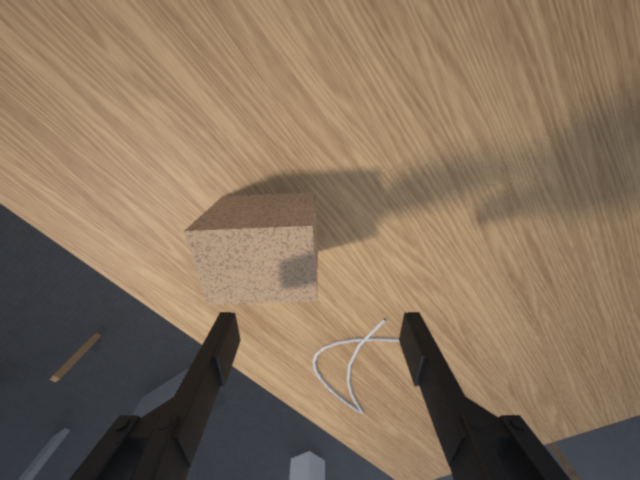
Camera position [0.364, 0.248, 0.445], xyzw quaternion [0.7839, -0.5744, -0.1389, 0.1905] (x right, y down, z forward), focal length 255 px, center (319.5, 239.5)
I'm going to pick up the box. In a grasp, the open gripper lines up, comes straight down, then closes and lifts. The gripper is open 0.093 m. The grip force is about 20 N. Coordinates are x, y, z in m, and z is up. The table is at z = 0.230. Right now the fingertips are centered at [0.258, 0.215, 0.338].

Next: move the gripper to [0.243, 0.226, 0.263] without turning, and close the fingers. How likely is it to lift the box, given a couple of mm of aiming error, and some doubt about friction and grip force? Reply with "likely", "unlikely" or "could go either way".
unlikely
